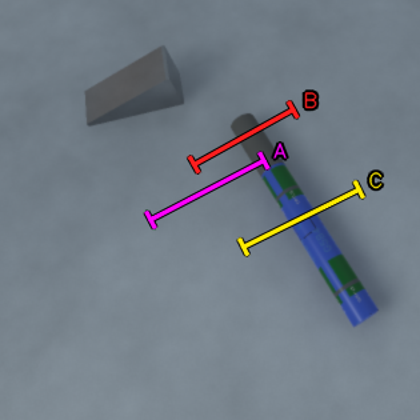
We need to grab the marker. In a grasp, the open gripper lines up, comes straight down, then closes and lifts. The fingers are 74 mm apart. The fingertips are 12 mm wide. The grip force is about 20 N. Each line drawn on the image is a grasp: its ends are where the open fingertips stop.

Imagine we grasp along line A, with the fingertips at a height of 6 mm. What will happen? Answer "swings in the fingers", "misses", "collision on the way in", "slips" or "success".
collision on the way in
